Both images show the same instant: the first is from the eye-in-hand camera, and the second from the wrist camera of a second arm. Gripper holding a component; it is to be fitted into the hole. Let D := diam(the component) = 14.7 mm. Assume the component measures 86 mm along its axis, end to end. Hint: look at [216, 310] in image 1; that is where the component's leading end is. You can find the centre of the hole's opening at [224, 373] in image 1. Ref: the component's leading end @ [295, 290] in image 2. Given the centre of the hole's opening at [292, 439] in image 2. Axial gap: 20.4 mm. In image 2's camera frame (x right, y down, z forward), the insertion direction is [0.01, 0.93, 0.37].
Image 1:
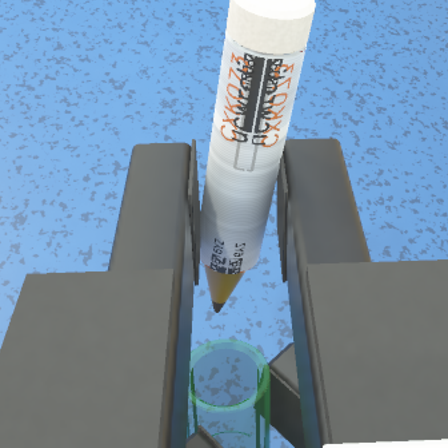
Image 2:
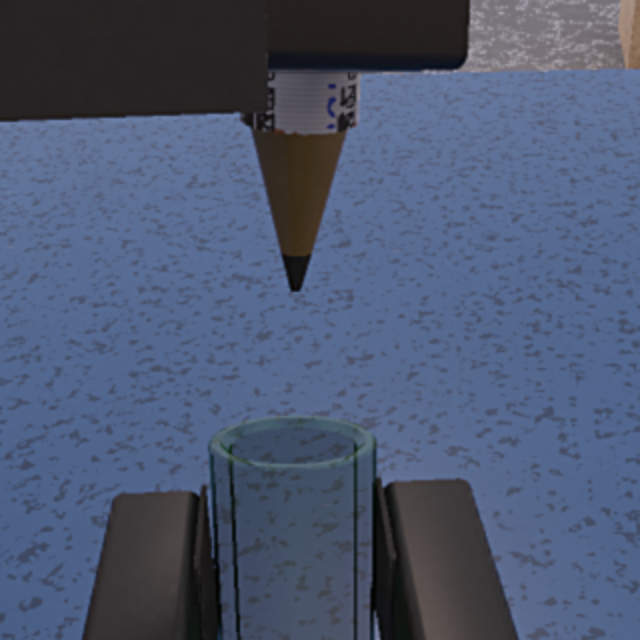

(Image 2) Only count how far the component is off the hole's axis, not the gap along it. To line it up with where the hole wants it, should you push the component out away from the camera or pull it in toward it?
Pull in
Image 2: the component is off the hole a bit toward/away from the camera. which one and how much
away, 2.5 mm
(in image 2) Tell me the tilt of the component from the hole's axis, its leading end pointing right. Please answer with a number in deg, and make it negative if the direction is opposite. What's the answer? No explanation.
-2
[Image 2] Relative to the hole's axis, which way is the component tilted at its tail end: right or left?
right
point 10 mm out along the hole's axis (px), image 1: [223, 346]
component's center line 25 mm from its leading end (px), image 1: [229, 240]
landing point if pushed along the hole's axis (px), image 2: [298, 433]
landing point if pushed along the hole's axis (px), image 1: [220, 365]
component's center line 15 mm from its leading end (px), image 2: [297, 178]
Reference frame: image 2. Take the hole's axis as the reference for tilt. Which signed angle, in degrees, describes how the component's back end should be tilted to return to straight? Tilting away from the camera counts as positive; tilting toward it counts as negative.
+11°
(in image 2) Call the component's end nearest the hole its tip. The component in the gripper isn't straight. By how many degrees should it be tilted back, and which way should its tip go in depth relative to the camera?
11°, tip toward the camera
